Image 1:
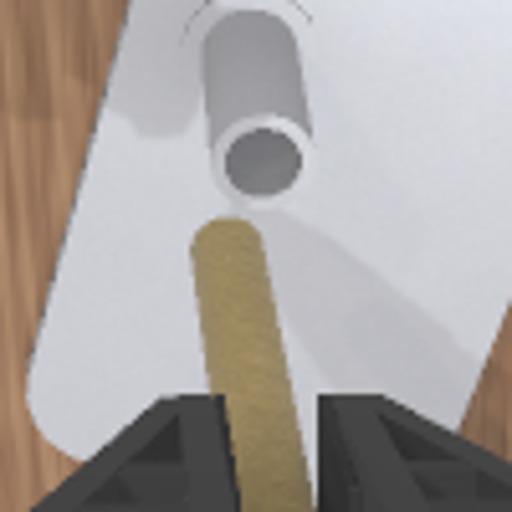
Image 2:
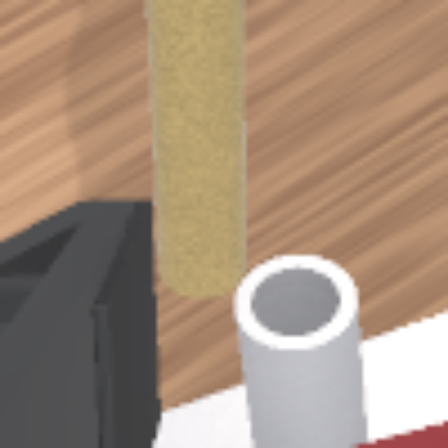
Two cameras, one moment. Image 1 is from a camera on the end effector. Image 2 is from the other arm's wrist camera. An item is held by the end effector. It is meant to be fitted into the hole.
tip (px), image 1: (227, 250)
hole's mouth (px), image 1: (263, 163)
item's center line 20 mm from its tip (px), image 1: (243, 351)
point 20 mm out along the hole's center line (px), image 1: (276, 271)
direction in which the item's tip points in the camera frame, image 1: [-0.04, -0.51, 0.86]
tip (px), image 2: (202, 265)
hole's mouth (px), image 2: (295, 301)
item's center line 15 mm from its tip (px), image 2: (198, 130)
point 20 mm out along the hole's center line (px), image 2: (277, 130)
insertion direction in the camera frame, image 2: [0.02, 0.64, 0.76]
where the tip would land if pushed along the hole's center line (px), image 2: (209, 312)
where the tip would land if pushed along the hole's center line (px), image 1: (224, 220)

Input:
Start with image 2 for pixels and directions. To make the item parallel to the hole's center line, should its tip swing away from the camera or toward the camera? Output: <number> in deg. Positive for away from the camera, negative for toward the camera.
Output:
1

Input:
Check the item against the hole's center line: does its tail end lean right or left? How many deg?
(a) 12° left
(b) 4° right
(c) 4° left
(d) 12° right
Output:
b

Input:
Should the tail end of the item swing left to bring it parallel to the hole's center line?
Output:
yes

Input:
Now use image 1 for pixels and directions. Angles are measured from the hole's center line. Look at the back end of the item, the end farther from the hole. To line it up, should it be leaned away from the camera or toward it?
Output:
Away

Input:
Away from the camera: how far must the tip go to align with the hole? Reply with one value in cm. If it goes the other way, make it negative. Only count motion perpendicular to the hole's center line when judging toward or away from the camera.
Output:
-0.55

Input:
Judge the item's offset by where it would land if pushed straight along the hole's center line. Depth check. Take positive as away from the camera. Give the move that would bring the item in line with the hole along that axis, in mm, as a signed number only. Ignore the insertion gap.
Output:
-5.5
